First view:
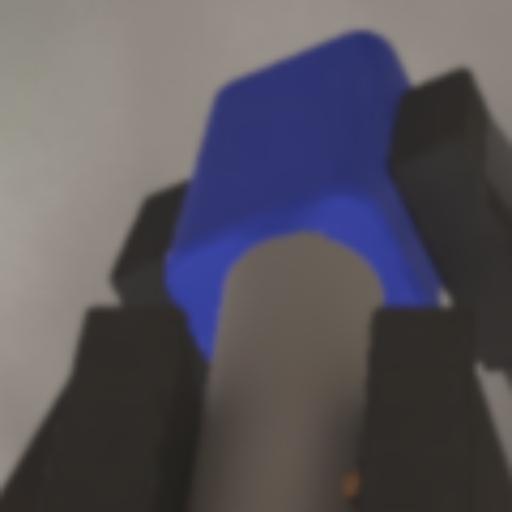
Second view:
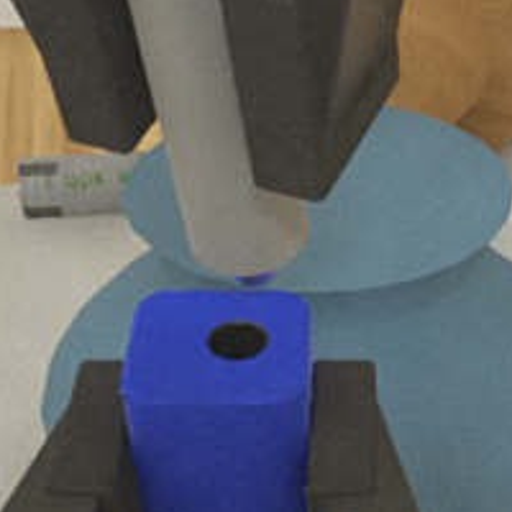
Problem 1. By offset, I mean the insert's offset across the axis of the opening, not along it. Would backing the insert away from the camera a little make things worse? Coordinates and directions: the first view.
No

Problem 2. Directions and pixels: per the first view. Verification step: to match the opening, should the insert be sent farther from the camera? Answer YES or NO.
YES

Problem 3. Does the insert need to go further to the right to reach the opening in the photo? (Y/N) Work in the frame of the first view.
Y

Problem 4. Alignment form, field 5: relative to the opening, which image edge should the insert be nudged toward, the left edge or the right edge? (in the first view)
Right edge

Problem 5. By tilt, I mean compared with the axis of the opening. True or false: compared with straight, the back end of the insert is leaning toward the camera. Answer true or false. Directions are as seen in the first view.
false

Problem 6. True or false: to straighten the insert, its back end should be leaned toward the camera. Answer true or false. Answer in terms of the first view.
true

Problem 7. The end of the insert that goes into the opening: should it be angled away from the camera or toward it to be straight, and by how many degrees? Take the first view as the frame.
Away from the camera, 9°
